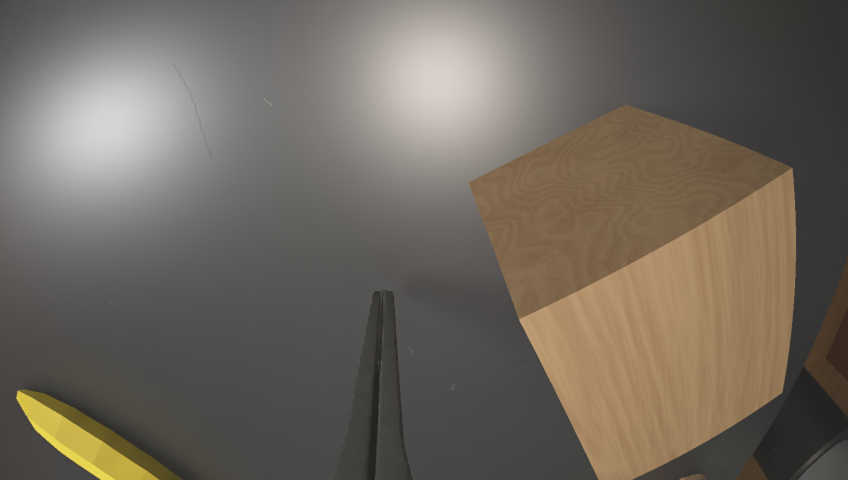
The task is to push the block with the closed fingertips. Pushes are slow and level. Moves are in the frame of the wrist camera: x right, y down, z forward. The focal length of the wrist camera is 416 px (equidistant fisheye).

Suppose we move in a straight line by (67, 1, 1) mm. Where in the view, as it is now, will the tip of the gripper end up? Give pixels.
(599, 295)

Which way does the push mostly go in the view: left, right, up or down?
right

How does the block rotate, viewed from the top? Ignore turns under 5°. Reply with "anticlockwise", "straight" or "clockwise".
anticlockwise
